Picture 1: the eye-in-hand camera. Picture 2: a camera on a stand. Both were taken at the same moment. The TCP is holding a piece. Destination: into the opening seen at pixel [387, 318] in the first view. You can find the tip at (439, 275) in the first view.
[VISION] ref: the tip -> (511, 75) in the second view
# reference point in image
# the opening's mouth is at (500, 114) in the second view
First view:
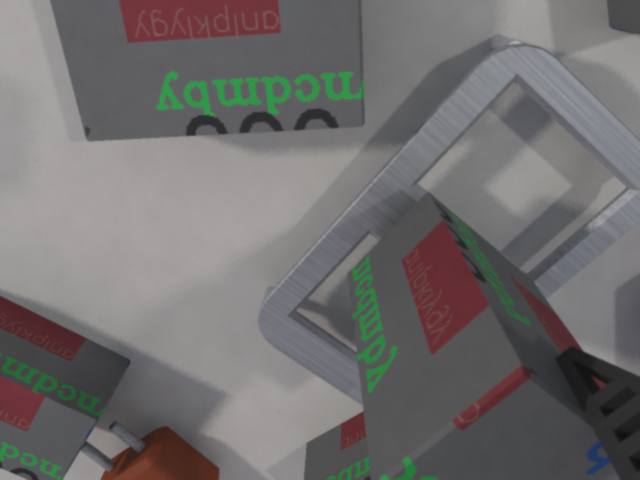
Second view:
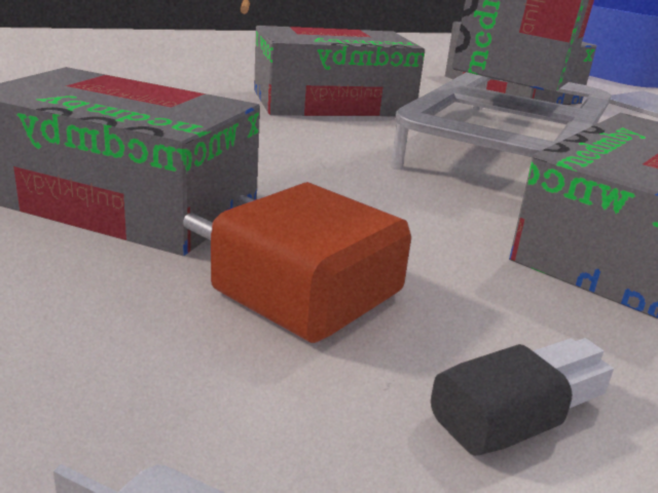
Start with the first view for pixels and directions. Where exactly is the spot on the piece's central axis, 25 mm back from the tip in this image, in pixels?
(460, 324)
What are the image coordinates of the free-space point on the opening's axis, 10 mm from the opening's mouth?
(389, 336)
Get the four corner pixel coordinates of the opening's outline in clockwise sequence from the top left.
(369, 235), (481, 321), (402, 389), (294, 315)
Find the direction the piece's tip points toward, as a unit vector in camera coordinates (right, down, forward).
[-0.01, -0.44, 0.90]
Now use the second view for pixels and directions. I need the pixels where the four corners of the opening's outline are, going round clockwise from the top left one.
(426, 112), (456, 94), (570, 117), (552, 139)
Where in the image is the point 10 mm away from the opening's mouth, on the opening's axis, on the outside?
(505, 90)
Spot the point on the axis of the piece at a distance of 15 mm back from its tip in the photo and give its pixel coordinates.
(520, 39)
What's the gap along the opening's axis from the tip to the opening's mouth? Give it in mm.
10.6 mm
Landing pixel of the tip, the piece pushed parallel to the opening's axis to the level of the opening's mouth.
(506, 100)
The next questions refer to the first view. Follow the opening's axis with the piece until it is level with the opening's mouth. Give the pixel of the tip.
(434, 258)
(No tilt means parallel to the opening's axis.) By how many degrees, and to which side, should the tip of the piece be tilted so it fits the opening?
3° to the right
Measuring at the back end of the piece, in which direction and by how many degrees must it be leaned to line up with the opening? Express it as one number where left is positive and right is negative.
+3°
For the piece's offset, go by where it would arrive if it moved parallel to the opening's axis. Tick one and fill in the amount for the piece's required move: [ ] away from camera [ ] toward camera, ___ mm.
Away from camera, 18.7 mm
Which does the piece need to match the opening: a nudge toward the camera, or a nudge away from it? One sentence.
It needs a nudge away from the camera.
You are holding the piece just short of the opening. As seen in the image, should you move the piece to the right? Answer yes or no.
No
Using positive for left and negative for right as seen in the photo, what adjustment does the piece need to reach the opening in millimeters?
+18.7 mm
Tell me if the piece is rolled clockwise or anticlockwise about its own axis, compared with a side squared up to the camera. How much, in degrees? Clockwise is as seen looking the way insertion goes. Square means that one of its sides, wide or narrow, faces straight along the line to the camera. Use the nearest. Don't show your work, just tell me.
25° anticlockwise
